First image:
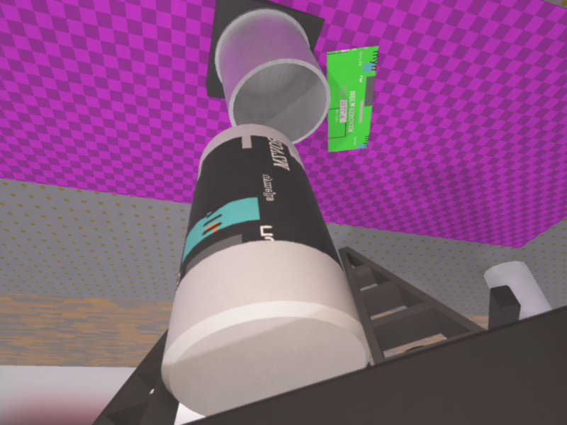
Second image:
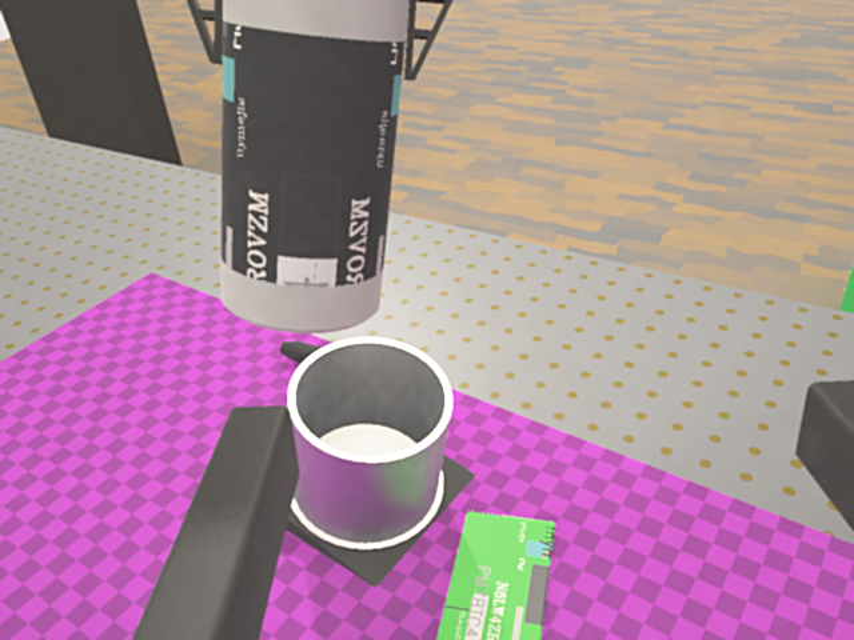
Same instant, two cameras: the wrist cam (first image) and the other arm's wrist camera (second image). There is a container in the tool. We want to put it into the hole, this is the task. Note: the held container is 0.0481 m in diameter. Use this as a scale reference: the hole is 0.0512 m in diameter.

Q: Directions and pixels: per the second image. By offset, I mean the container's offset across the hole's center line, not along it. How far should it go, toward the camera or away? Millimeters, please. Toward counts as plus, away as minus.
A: +4.8 mm
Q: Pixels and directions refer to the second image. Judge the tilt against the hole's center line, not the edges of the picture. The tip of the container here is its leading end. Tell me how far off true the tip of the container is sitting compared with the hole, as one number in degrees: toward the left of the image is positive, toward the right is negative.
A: 3°
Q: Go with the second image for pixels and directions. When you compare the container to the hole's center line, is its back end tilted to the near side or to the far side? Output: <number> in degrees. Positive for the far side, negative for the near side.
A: 19
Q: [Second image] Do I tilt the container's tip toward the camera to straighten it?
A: No.
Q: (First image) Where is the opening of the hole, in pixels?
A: [280, 109]
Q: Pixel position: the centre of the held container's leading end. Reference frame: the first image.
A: [251, 171]
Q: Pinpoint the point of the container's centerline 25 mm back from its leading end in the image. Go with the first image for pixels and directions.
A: [254, 200]
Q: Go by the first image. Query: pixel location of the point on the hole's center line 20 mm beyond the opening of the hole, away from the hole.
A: [289, 133]
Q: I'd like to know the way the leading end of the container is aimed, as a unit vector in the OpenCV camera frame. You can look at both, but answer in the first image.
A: [-0.13, -0.58, 0.81]
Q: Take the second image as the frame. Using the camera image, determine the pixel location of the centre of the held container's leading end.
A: [301, 303]
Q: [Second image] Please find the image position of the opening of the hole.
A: [370, 395]
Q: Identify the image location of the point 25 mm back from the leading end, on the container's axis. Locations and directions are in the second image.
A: [305, 225]
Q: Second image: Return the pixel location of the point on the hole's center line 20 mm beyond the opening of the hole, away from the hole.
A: [373, 353]
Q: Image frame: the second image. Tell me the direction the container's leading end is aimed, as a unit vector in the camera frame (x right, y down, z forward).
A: [-0.11, 0.91, 0.39]
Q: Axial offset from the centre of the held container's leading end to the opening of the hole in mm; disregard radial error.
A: 36.8 mm
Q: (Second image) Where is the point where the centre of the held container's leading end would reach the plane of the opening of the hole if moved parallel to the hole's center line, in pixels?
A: [303, 384]
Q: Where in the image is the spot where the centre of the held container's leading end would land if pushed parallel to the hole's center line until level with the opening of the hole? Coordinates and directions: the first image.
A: [239, 122]
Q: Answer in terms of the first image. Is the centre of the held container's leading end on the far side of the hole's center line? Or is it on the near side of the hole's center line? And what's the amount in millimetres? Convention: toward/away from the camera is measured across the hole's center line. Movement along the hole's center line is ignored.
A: 0.8 mm to the far side
